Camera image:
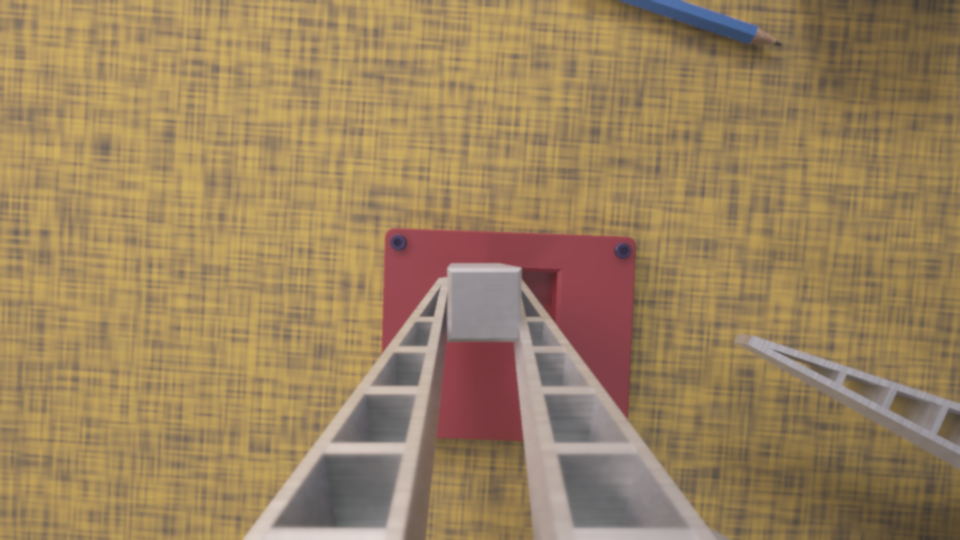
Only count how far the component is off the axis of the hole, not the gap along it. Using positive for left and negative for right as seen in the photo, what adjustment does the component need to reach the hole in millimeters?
-21.1 mm
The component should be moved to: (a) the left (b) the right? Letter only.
b
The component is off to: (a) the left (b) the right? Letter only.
a
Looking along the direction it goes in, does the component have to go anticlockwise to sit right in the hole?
No
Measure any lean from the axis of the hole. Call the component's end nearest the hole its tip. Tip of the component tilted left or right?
Left
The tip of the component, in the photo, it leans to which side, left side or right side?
left
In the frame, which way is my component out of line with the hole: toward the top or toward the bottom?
top
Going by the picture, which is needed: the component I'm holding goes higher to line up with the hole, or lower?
lower
